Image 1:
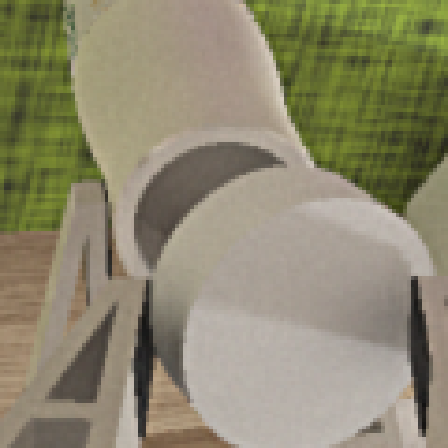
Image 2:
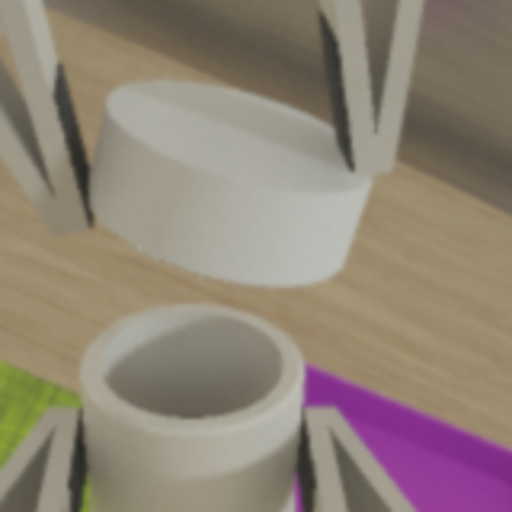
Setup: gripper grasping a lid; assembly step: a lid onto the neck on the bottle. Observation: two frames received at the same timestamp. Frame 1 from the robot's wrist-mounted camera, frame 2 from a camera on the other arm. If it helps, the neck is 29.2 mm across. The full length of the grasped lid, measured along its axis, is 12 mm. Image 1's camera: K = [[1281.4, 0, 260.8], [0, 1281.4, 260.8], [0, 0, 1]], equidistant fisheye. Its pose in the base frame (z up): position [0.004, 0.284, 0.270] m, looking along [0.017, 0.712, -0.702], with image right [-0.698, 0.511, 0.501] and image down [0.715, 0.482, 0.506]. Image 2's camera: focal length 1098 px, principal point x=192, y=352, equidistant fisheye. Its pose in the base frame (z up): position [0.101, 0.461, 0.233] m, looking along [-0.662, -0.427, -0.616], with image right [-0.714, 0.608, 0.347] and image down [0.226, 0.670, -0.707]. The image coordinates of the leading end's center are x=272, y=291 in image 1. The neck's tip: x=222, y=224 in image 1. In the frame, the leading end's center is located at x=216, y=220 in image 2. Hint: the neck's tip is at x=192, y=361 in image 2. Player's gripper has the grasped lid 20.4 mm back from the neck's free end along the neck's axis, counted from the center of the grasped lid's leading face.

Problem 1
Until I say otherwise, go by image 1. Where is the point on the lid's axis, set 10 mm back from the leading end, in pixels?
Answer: x=309, y=326

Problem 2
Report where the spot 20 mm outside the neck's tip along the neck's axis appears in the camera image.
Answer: x=247, y=296

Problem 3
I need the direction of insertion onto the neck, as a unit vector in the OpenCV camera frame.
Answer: [-0.18, -0.46, 0.87]

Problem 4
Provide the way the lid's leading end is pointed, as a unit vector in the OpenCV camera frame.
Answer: [-0.41, -0.38, 0.83]

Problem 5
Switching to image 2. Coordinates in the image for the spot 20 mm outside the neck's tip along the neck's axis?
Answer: x=192, y=226

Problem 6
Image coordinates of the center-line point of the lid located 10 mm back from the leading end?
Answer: x=238, y=144

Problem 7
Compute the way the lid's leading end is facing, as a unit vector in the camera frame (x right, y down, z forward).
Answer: [-0.24, 0.83, 0.50]

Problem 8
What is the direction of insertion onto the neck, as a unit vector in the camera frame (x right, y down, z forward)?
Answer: [0.00, 0.82, 0.57]

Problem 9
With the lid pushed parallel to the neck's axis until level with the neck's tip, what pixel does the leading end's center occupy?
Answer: x=215, y=358

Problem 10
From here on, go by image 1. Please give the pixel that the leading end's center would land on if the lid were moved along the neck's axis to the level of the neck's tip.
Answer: x=244, y=217

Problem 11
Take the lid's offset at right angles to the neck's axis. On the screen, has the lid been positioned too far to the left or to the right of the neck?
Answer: It has been positioned too far to the right.

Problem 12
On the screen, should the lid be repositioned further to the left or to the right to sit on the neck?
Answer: It should be repositioned further to the left.
